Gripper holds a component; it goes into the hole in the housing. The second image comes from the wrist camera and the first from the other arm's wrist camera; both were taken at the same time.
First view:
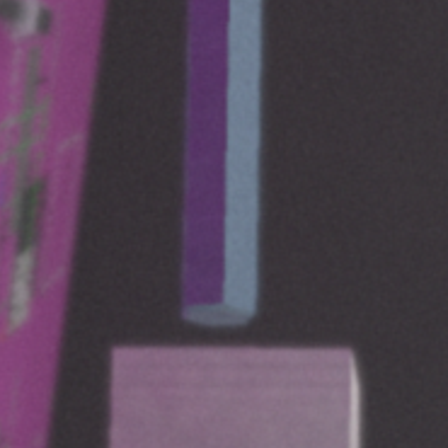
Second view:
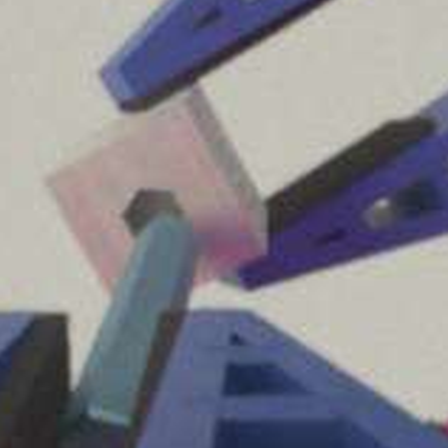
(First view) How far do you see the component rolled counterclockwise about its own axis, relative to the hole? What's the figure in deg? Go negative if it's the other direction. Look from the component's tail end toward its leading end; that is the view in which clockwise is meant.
-13

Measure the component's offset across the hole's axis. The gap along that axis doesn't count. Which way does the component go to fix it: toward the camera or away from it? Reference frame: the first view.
Away from the camera, 0.6 mm.

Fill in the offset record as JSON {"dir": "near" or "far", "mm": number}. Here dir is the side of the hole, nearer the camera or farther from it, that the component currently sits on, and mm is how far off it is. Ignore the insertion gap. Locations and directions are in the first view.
{"dir": "near", "mm": 0.6}
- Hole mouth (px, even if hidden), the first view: [246, 371]
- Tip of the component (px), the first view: [218, 318]
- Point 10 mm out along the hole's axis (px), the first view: [248, 260]
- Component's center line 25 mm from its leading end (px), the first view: [223, 45]
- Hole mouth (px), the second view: [154, 217]
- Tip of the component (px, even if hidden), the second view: [169, 241]
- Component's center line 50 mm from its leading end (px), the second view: [119, 401]
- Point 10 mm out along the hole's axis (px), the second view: [146, 237]
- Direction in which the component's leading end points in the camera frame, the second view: [-0.01, -0.22, 0.97]
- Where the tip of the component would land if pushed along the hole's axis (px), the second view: [172, 231]
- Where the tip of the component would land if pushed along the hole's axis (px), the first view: [217, 368]

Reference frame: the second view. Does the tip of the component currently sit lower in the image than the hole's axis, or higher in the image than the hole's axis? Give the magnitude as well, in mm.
Lower, 1.7 mm
